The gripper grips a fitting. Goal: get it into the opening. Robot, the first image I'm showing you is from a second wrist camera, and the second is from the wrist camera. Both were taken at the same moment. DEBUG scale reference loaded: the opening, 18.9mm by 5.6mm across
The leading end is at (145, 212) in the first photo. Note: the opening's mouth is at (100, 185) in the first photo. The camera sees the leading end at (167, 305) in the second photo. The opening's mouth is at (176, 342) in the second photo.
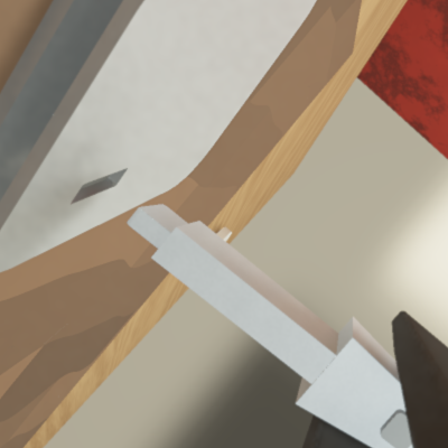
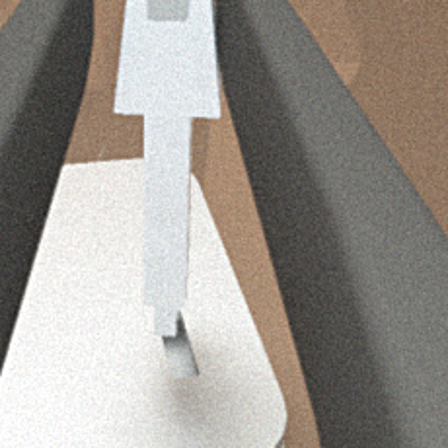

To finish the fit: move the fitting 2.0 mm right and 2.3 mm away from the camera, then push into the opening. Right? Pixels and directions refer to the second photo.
No. Roll the fitting 14.4° counterclockwise, as seen from its back end. Then make that move, and guide it straight in.

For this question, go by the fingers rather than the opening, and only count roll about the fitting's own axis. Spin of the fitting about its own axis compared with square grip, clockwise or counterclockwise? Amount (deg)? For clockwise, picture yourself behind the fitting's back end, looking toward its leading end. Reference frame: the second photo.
Clockwise, 3.9°

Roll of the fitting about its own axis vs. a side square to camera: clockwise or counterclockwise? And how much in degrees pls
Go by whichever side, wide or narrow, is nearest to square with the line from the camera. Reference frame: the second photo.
Clockwise, 2.9°
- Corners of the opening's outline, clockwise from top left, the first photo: (83, 184), (128, 167), (116, 185), (69, 205)
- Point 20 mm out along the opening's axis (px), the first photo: (177, 246)
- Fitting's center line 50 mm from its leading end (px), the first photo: (329, 359)
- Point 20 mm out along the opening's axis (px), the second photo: (178, 261)
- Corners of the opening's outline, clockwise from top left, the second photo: (155, 312), (180, 309), (200, 375), (172, 378)
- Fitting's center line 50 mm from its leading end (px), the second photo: (170, 81)
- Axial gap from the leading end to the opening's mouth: 11.0 mm
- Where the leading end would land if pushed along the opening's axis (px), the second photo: (166, 350)
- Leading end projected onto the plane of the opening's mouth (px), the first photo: (102, 178)
